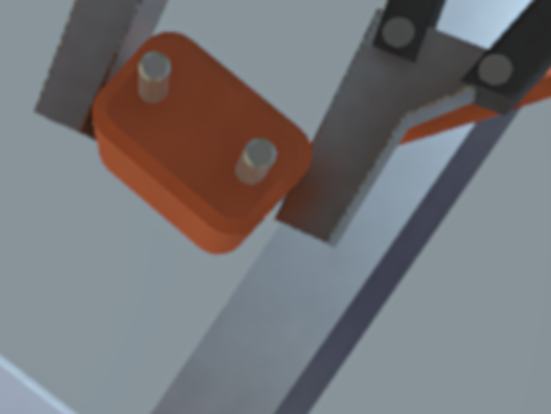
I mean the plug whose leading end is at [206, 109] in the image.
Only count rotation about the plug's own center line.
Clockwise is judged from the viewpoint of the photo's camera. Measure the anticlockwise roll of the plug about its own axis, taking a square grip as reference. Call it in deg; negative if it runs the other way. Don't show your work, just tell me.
-15

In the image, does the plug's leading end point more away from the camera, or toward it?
toward
